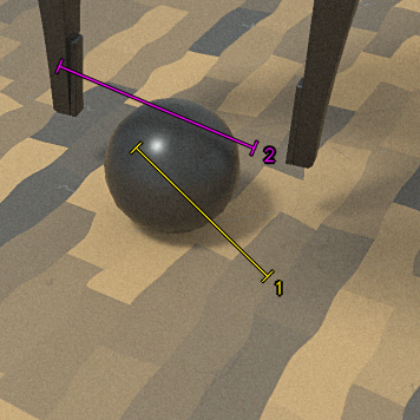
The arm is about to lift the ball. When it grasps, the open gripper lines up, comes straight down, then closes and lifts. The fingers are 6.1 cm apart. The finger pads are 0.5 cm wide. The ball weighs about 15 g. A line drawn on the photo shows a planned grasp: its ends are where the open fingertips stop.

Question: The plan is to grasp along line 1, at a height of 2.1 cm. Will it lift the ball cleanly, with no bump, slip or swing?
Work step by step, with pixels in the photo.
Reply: Open fingertips: [136, 147] and [267, 276]
Way in: a finger hits the ball at [143, 106].
Answer: No
